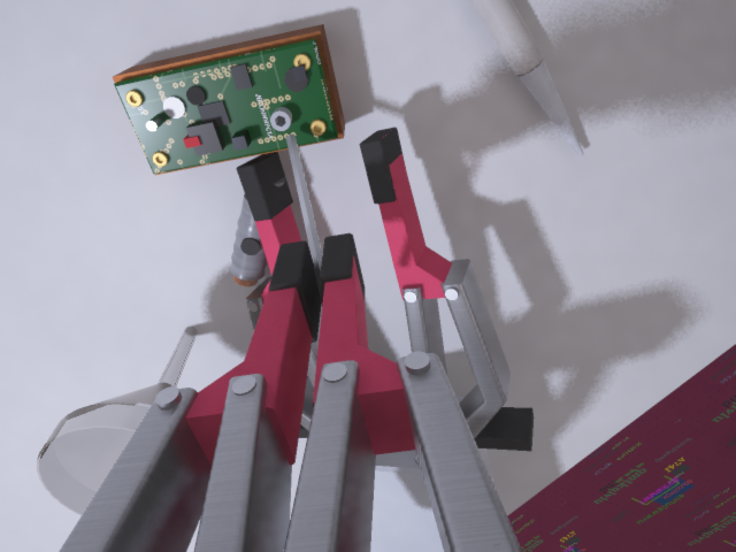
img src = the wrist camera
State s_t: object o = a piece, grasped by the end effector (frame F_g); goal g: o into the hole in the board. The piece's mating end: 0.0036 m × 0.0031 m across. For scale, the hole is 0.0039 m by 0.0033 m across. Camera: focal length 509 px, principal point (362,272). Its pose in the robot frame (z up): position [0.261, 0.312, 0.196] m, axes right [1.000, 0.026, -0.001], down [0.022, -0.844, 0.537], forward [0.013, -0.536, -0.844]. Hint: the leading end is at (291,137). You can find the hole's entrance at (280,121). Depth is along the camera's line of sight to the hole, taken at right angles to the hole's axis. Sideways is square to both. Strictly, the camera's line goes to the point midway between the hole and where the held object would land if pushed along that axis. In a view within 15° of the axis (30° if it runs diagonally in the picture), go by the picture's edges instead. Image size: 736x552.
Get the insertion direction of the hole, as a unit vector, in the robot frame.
[0.00, 0.00, -1.00]
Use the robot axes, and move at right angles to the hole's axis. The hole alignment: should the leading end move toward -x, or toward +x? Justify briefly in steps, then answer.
Move to the right ≈ -5.2 mm, along [0.90, -0.43, 0.00]
Move further from the camera ≈ -3.2 mm, along [-0.43, -0.90, 0.00]
x: -5.2 × 0.9 + -3.2 × -0.43 = -3.3 mm
Answer: -x
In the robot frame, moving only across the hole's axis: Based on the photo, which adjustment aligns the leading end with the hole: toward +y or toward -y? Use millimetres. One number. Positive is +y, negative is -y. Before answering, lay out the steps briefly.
Move to the right ≈ -5.2 mm, along [0.90, -0.43, 0.00]
Move further from the camera ≈ -3.2 mm, along [-0.43, -0.90, 0.00]
y: -5.2 × -0.43 + -3.2 × -0.9 = 5.1 mm
Answer: 5.1
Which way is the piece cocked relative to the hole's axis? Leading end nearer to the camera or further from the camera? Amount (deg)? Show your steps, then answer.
Leading end at (291,137)
30 mm back along its center line: (307,210)
If it were straight, that would be at (278,171)
The difference has a component of 30.6 px further from the camera
At about 3.11 px/mm, that's 30.6 / 3.11 = 9.8 mm
Its rear end leans asin(9.8 / 30) = 19° that way, so its leading end points nearer to the camera
Answer: nearer, 19°
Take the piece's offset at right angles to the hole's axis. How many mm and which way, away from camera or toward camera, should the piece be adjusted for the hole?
3.2 mm toward the camera.
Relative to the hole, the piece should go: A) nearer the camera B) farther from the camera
A
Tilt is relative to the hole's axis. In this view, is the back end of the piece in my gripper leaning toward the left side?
No
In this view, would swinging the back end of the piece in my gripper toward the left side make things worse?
No
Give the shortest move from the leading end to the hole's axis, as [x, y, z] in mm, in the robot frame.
[-3.3, 5.1, 0.0]
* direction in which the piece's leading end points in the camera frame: [-0.23, -0.86, 0.46]
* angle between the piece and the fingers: 32°
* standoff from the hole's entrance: 1.0 mm
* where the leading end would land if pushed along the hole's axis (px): (291,136)
